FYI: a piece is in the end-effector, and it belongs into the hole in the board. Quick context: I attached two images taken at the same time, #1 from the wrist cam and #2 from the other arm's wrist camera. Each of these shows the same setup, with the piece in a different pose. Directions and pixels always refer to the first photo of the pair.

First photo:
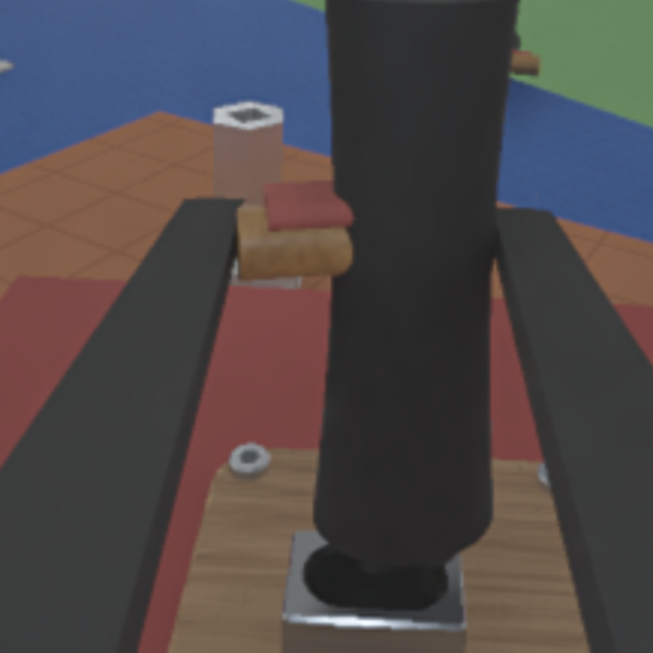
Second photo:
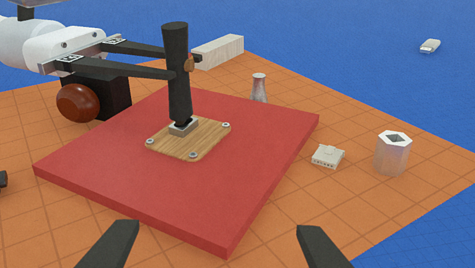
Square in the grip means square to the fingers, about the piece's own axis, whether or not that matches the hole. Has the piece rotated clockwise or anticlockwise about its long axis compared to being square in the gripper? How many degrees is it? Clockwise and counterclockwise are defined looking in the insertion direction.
10.6° anticlockwise
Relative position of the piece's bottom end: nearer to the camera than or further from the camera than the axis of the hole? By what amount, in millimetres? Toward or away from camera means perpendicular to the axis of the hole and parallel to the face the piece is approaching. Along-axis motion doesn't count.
1.0 mm further
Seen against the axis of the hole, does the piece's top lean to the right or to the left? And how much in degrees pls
0.5° left
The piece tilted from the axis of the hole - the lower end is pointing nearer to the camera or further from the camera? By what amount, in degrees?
0.1° further
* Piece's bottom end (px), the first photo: (401, 549)
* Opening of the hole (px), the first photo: (375, 575)

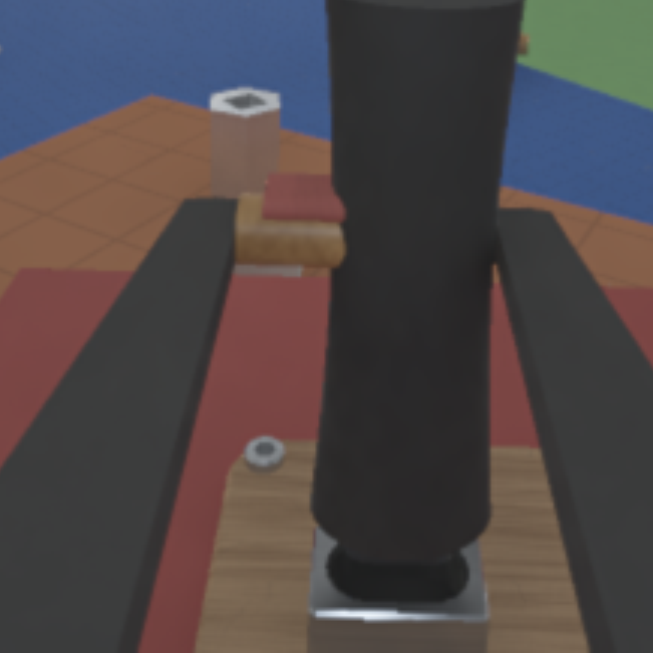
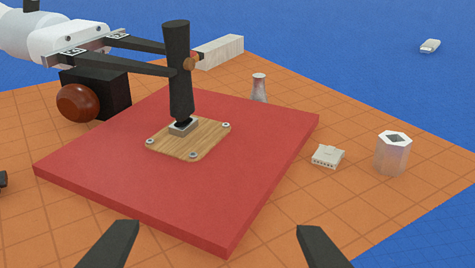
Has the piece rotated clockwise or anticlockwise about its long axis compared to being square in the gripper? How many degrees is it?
0.0°
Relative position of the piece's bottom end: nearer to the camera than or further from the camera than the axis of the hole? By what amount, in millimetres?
0.0 mm
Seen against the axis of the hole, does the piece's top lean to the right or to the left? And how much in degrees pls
0.0°
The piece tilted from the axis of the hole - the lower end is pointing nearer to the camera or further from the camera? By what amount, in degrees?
0.0°
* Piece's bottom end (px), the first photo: (398, 543)
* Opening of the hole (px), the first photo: (397, 567)

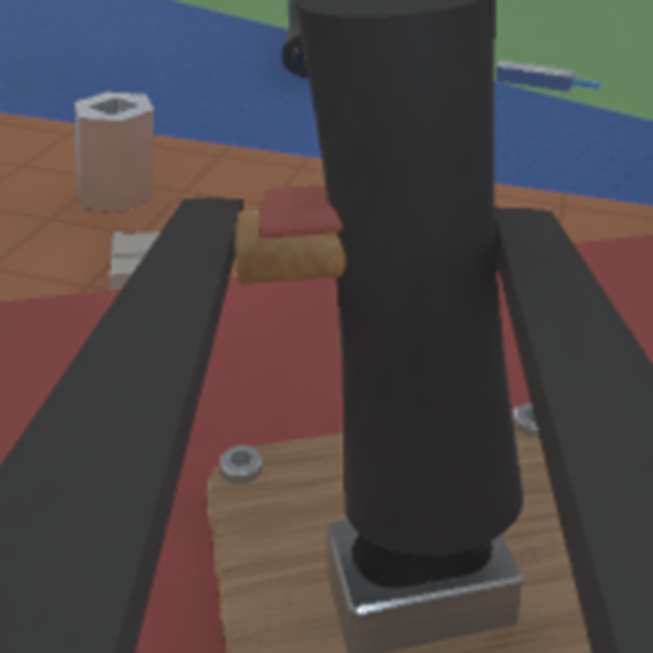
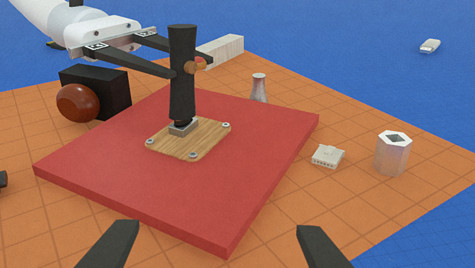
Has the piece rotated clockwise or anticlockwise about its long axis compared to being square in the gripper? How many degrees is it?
0.1° anticlockwise
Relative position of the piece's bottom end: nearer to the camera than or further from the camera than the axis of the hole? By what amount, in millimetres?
1.3 mm further
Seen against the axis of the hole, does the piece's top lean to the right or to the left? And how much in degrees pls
6.3° left
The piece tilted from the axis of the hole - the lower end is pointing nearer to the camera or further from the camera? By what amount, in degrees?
2.3° further
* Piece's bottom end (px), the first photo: (436, 535)
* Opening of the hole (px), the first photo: (422, 548)

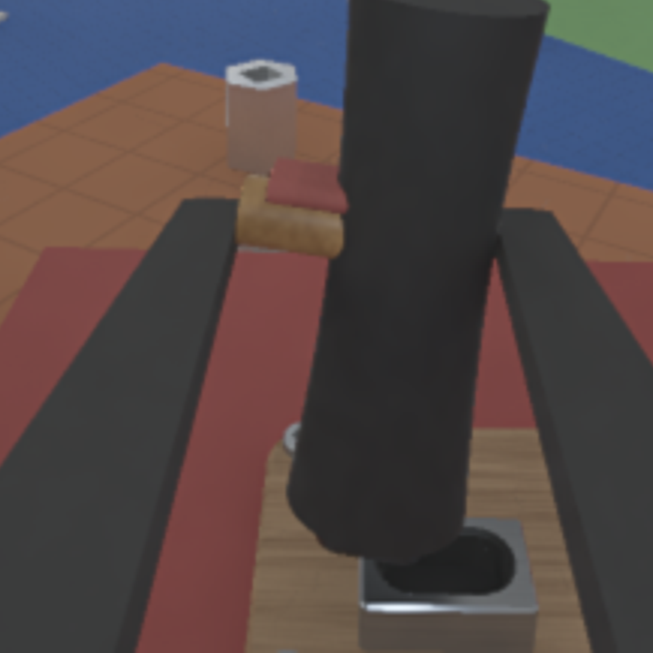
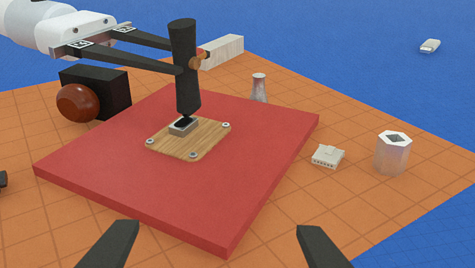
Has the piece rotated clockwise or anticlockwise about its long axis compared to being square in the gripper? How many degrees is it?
4.4° clockwise
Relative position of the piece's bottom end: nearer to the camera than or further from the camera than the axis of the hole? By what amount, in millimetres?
1.5 mm nearer
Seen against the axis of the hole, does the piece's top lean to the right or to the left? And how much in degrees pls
4.8° right
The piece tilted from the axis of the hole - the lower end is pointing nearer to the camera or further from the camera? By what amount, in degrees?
2.8° nearer
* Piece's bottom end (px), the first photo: (370, 538)
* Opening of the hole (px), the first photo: (445, 559)

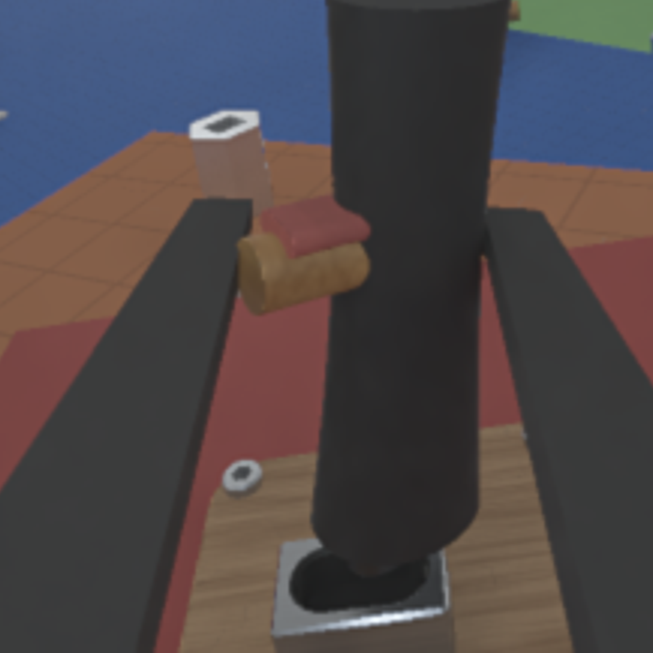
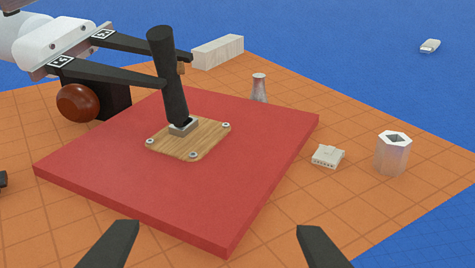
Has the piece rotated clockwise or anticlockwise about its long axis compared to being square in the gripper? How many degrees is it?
31.0° anticlockwise
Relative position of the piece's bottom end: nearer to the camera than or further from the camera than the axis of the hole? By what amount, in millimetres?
0.8 mm nearer
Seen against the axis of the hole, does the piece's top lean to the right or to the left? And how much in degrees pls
11.3° right
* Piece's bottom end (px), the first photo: (394, 543)
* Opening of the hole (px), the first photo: (359, 573)

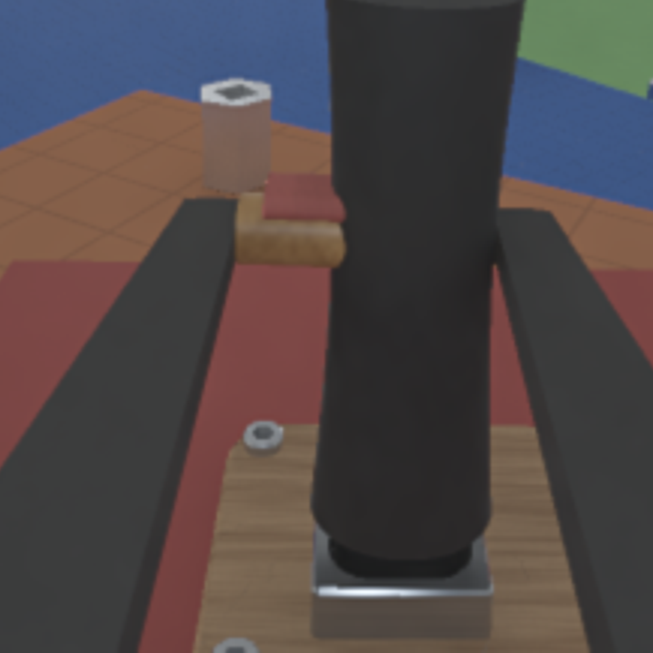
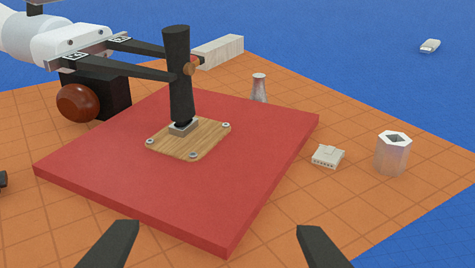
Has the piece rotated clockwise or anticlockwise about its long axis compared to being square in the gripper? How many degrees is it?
0.4° clockwise
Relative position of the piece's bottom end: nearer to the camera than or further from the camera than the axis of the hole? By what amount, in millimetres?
0.1 mm further
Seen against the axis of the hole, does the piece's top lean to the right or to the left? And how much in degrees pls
0.5° right
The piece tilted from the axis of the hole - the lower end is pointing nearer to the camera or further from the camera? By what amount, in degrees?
0.0°
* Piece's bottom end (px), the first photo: (398, 543)
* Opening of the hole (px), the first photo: (400, 545)
